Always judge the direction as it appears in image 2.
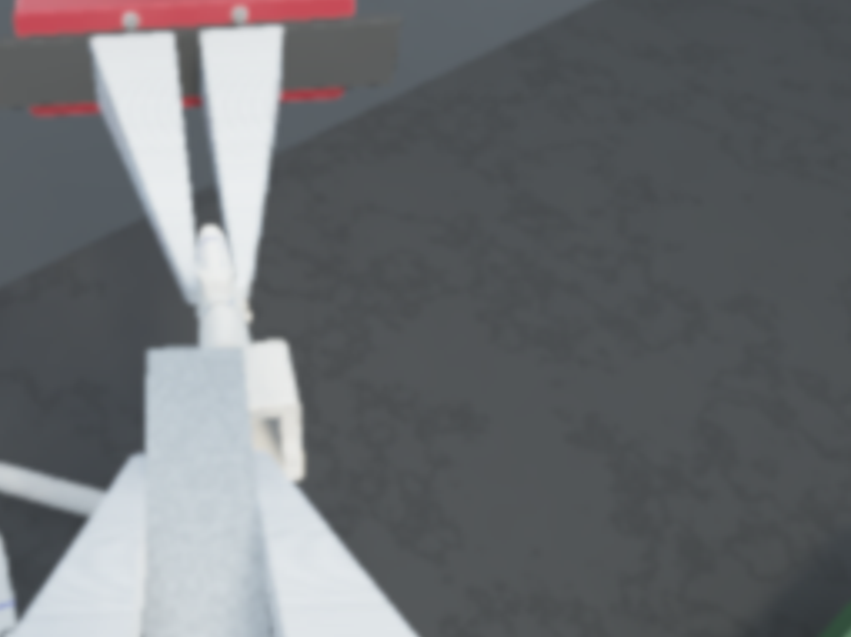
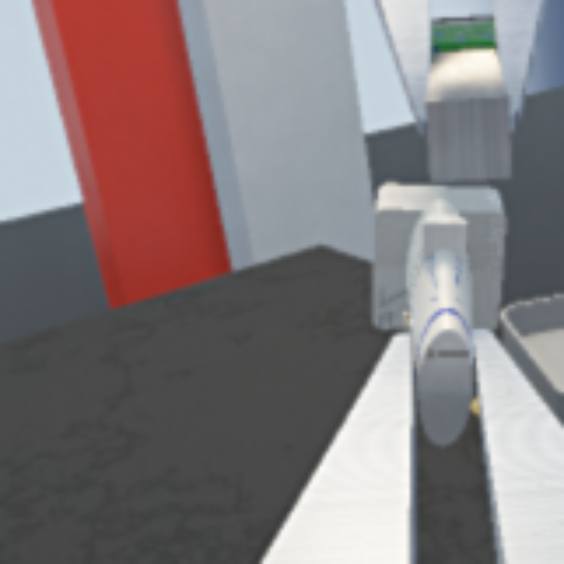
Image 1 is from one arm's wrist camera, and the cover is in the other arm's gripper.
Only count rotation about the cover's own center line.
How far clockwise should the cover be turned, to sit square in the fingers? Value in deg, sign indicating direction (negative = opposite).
-6

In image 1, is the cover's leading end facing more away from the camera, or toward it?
toward

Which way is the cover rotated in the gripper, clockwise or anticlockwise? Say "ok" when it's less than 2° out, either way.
clockwise
